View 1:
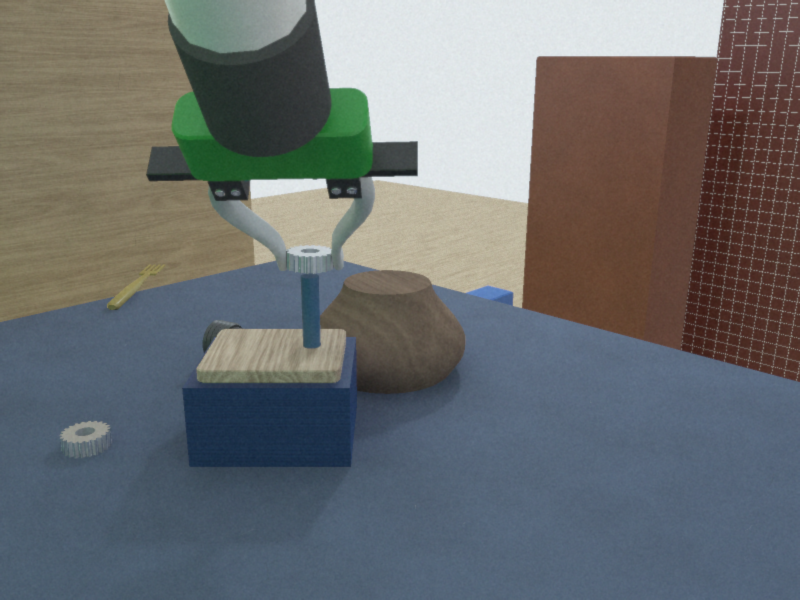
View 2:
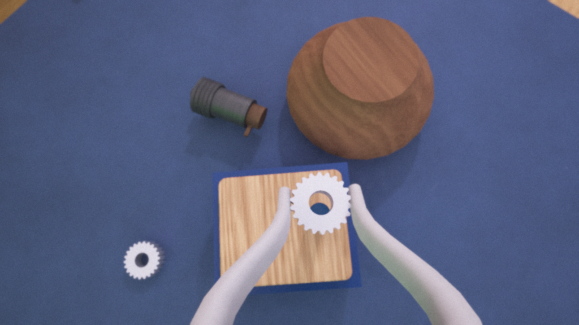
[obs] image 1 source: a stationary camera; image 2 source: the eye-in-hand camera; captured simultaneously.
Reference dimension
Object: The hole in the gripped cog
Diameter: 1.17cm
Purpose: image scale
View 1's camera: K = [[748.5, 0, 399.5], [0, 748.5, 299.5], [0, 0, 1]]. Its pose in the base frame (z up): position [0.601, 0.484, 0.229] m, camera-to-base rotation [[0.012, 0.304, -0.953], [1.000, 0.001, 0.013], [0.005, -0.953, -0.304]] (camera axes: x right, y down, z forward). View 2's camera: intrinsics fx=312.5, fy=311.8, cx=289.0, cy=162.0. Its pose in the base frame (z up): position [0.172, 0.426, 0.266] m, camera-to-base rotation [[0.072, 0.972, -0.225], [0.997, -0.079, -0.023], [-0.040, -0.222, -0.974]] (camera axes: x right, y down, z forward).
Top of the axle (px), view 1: (309,275)
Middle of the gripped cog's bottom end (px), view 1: (310,267)
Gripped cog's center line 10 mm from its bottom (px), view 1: (310,251)
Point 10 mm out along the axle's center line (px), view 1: (309,259)
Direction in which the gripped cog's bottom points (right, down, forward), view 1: [-0.03, 0.95, 0.30]
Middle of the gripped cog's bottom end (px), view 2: (319,204)
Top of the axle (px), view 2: (319,213)
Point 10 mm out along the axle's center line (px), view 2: (320,212)
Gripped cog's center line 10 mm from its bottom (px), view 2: (320,202)
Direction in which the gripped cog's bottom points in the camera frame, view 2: [0.01, 0.22, 0.97]
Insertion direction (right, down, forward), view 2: [0.04, 0.22, 0.97]
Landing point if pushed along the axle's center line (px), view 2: (318,205)
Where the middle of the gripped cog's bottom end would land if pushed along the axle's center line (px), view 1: (310,274)

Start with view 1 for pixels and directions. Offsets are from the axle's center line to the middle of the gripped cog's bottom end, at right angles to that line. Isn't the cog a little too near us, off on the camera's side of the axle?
No

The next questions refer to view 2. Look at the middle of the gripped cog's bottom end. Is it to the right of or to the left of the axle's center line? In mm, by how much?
0.3 mm left

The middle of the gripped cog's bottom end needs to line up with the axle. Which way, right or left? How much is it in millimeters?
0.3 mm right
